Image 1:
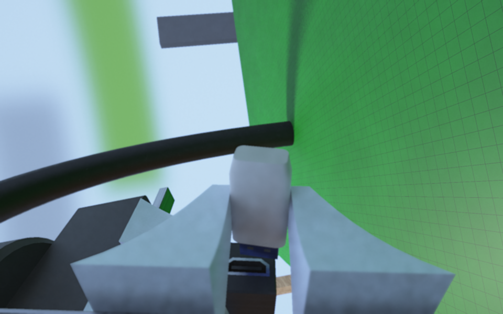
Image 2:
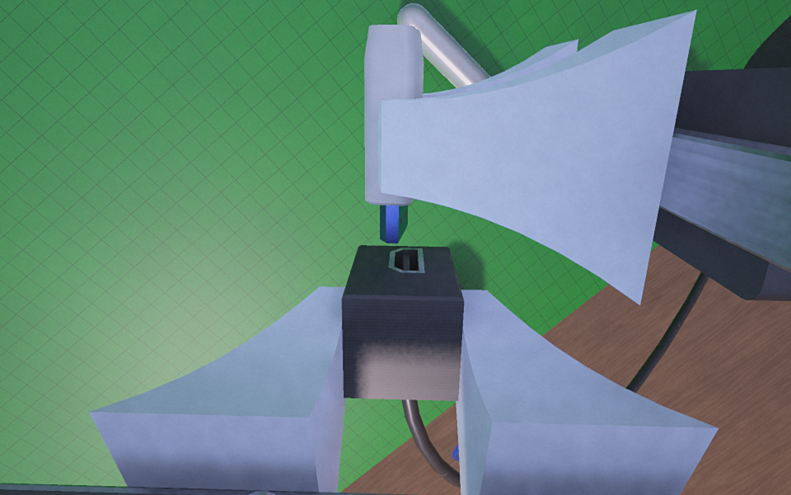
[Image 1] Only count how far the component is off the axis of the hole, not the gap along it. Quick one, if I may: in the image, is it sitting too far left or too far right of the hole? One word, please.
right

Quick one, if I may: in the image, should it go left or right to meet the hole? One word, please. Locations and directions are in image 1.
left

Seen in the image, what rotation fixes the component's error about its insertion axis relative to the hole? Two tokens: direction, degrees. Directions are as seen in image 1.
anticlockwise 8

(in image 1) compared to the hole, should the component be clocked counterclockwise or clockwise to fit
counterclockwise

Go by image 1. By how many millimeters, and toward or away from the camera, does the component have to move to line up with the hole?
3.1 mm toward the camera.

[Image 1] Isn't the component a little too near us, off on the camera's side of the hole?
No

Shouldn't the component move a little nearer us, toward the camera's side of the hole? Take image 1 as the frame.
Yes
